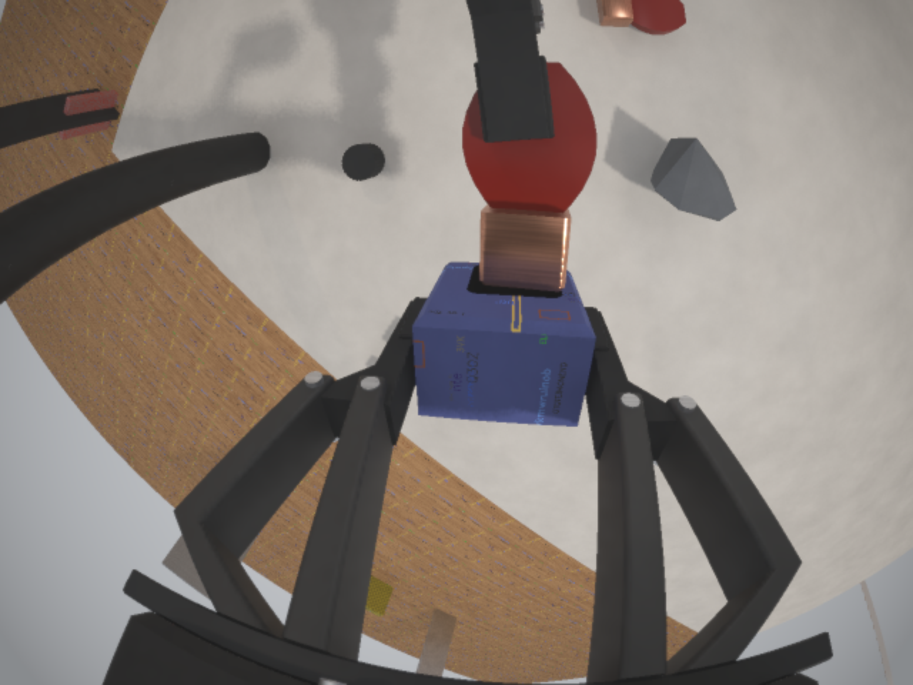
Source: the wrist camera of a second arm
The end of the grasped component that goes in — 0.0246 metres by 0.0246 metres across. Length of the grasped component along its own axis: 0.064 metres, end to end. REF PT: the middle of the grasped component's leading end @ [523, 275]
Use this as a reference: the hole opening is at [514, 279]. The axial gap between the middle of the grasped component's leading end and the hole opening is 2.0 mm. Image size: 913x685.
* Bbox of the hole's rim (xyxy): [465, 264, 563, 299]
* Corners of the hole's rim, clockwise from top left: [474, 264], [554, 268], [563, 299], [465, 293]
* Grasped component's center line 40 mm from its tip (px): [530, 143]
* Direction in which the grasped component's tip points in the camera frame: [0.00, 0.88, 0.48]
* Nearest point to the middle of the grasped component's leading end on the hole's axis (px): [515, 273]
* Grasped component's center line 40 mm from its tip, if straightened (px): [530, 143]
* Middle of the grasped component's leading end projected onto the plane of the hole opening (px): [523, 281]
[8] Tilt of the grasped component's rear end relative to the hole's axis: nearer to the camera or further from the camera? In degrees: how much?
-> 0°
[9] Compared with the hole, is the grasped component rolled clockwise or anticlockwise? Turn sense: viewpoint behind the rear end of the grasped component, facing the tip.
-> Clockwise
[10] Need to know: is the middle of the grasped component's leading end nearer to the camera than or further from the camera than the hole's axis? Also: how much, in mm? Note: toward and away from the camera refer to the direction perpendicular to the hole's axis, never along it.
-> Nearer, 1.2 mm
